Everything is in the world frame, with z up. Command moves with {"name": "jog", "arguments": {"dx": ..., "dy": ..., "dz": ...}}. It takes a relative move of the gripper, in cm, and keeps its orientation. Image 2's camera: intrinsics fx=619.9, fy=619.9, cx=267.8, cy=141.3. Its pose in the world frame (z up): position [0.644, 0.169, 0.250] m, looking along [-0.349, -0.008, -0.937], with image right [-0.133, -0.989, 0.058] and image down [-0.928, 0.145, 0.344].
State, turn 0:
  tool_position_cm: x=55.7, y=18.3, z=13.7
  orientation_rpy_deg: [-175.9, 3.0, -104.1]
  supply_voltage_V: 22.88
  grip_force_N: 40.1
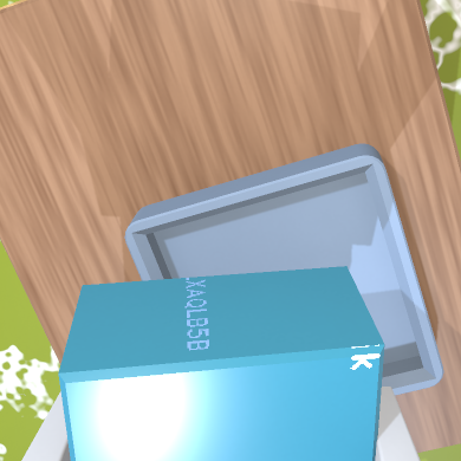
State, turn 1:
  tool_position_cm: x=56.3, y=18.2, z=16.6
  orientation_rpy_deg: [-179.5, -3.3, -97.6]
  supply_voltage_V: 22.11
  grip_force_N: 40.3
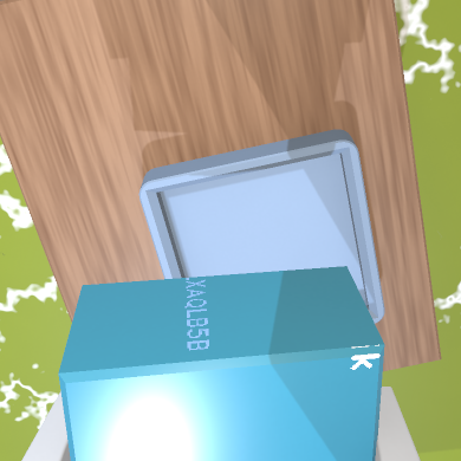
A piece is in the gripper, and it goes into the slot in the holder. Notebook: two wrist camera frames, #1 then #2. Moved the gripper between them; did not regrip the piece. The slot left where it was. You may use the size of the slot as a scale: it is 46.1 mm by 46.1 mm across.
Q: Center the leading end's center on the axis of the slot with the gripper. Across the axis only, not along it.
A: {"name": "jog", "arguments": {"dx": -0.3, "dy": -1.1, "dz": 0.0}}

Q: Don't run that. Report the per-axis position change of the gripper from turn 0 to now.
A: x=0.6, y=-0.1, z=2.9

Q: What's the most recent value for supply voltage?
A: 22.11 V

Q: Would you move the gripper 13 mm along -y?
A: {"name": "jog", "arguments": {"dx": 0.0, "dy": -1.3, "dz": 0.0}}
